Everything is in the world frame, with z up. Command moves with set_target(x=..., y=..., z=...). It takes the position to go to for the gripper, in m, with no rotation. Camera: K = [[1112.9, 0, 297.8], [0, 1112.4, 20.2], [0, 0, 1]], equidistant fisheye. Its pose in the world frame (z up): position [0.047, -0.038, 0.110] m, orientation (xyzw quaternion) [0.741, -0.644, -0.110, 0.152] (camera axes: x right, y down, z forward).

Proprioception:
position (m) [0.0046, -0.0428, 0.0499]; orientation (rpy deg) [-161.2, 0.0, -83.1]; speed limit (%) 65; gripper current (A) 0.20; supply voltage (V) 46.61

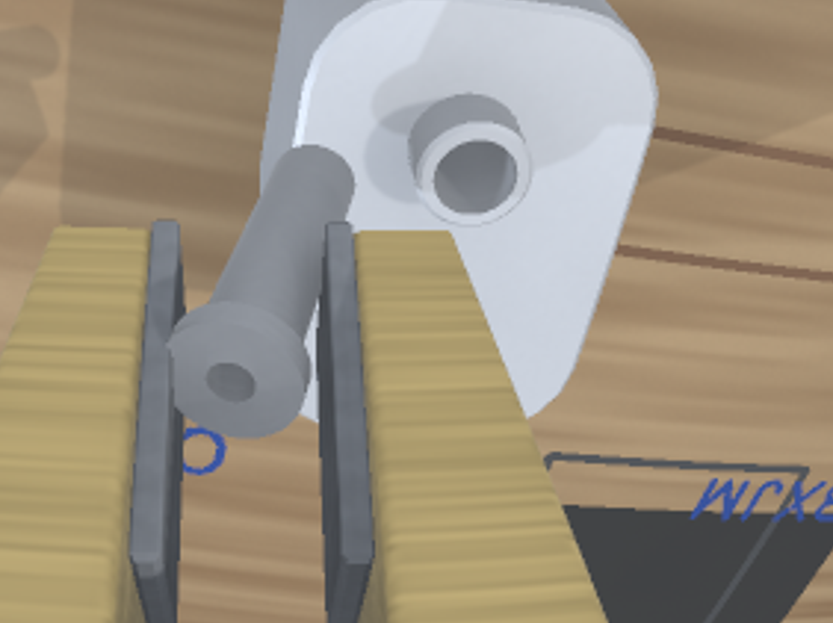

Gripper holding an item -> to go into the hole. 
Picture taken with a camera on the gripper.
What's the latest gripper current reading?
0.20 A

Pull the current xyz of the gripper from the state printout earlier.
[0.0046, -0.0428, 0.0499]
